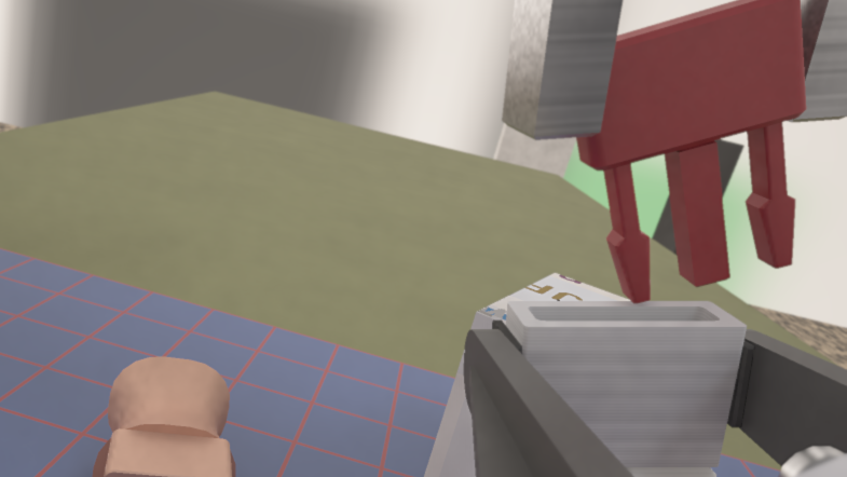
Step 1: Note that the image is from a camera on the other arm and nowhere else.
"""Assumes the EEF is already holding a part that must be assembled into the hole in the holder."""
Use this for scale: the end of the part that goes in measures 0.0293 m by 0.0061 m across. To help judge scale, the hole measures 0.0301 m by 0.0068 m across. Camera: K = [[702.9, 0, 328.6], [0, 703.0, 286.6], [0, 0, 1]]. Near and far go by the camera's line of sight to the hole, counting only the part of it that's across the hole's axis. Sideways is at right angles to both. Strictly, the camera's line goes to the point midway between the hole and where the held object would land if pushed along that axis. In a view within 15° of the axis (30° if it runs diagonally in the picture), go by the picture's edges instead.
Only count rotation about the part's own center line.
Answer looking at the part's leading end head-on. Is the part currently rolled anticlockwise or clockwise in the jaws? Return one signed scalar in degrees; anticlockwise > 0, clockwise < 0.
16
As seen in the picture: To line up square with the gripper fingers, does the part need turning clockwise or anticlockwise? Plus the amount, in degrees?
16° anticlockwise
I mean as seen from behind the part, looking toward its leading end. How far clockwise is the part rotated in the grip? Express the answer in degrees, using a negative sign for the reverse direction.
16
